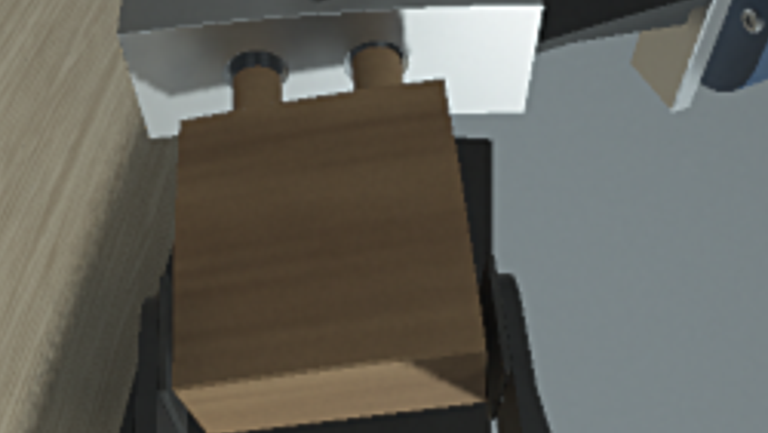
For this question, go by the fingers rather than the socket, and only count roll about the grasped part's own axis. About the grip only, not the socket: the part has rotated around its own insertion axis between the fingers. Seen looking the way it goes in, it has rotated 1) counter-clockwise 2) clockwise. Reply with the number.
1

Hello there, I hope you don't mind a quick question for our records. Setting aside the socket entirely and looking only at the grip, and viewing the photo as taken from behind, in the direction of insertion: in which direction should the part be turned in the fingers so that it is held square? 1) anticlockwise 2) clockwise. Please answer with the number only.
2

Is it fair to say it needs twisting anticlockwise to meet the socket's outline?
No
